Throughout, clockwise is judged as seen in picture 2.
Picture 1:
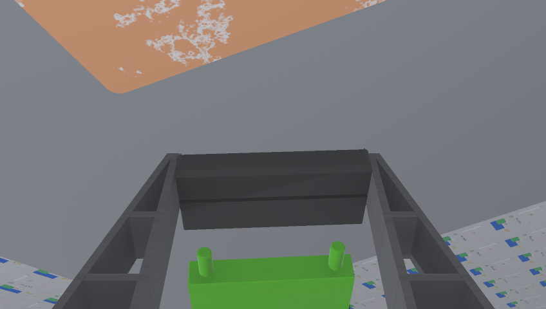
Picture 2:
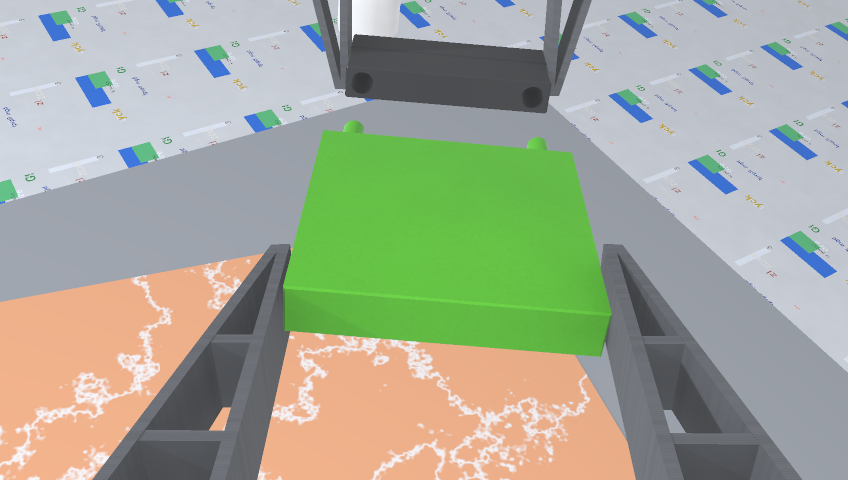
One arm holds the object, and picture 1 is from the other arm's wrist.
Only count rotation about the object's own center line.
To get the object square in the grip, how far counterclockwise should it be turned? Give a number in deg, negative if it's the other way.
6
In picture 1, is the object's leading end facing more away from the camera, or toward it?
toward
